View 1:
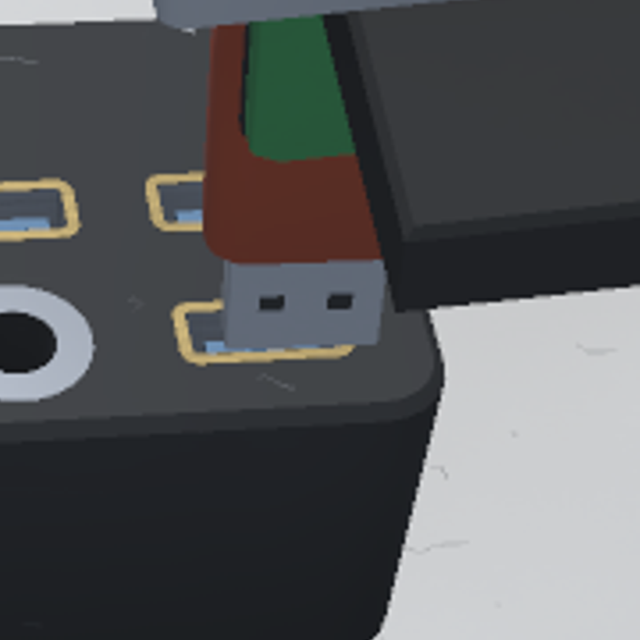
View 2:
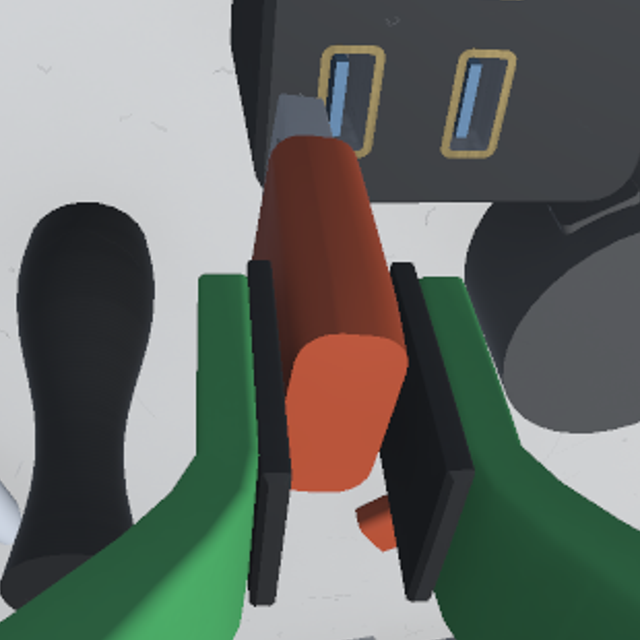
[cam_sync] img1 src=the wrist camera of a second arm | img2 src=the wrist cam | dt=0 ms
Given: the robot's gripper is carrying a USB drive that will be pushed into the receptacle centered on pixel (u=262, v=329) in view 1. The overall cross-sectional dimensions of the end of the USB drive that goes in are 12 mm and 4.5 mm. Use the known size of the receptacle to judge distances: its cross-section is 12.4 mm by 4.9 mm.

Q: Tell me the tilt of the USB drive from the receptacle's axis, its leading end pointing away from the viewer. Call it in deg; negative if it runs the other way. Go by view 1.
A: 5
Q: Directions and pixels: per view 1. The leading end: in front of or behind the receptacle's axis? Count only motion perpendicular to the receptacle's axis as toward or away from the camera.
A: In front
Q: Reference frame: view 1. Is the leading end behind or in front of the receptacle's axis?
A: In front
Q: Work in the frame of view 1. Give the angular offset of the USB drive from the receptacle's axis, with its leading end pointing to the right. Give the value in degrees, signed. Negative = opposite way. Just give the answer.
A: 4
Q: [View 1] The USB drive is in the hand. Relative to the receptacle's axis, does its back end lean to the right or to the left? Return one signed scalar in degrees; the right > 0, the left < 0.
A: -4
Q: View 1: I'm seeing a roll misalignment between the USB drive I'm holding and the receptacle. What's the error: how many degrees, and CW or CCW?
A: 5° CW
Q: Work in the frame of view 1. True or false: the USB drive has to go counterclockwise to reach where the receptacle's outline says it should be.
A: True.
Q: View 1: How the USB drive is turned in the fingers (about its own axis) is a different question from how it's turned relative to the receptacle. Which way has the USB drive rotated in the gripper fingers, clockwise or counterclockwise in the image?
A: Clockwise
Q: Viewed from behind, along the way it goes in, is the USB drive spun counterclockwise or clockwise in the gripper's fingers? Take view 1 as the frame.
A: clockwise
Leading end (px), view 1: [298, 327]
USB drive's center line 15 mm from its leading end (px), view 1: [310, 199]
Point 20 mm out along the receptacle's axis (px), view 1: [295, 150]
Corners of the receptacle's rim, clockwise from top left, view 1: [184, 312], [331, 304], [342, 347], [193, 355]
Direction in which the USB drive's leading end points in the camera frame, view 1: [0.05, 0.55, 0.83]
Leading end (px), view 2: [291, 147]
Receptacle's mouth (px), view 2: [347, 103]
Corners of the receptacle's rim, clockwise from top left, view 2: [331, 53], [376, 54], [362, 150], [320, 150]
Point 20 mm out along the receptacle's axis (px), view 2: [388, 215]
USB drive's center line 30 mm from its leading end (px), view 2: [323, 341]
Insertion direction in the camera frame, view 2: [-0.08, -0.66, 0.74]
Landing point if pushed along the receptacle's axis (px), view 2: [281, 108]
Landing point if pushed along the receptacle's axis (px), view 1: [286, 394]
